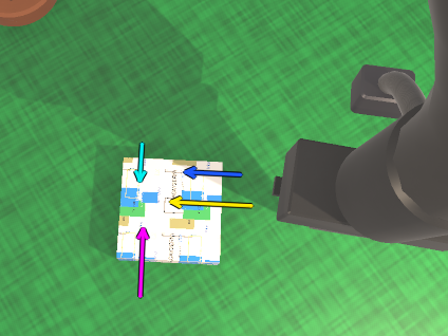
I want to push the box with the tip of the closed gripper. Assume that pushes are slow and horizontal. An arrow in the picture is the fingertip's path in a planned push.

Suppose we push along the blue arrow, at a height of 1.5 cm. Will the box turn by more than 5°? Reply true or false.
true
